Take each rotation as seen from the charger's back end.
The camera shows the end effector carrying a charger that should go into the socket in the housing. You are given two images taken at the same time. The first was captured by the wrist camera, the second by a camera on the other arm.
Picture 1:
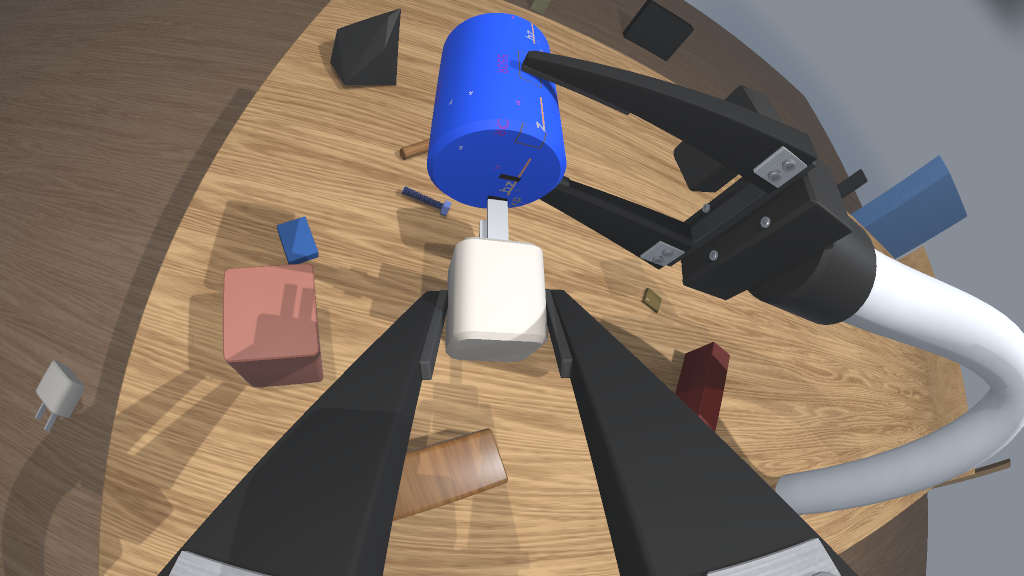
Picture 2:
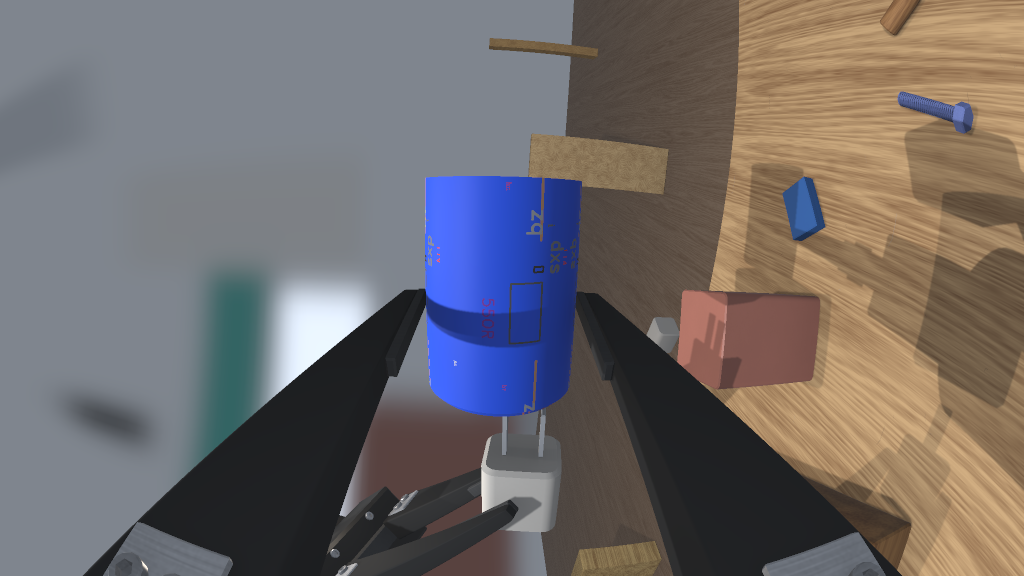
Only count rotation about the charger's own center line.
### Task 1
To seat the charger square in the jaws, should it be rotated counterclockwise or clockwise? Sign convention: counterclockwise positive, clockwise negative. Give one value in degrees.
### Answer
13
